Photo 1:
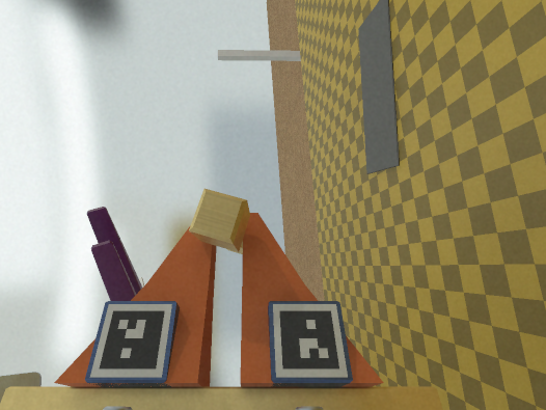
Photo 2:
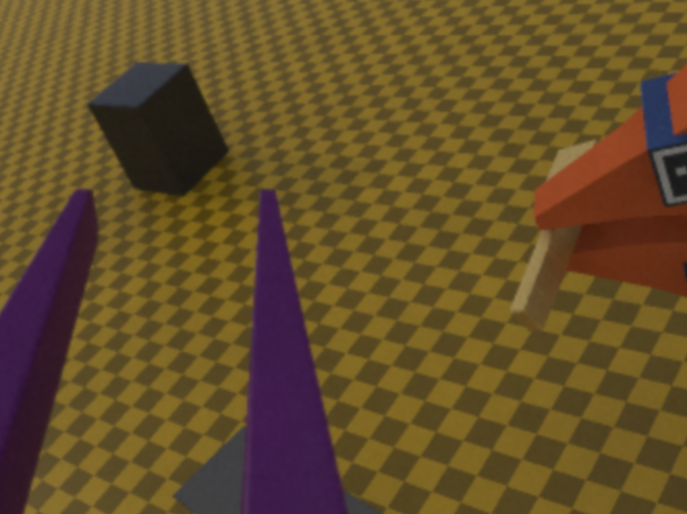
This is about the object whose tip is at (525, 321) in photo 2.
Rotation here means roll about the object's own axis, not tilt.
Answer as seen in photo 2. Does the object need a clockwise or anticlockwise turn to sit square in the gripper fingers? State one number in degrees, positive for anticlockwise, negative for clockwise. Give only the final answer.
-17

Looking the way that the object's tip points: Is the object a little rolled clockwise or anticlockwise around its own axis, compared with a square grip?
clockwise
